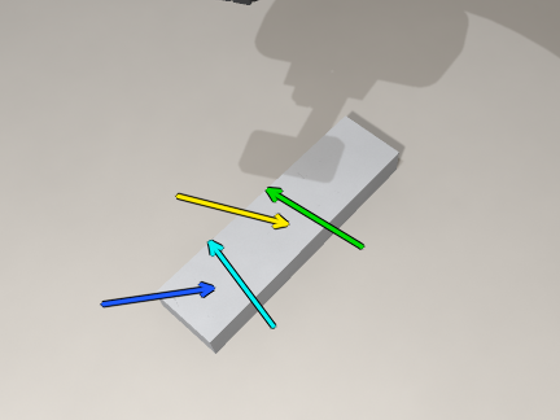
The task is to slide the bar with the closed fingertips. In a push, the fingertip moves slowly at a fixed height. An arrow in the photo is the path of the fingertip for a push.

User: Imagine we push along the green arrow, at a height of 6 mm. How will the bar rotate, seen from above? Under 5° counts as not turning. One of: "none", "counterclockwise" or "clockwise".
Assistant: counterclockwise

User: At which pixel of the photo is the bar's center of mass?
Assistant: [285, 226]

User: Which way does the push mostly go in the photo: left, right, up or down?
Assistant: left
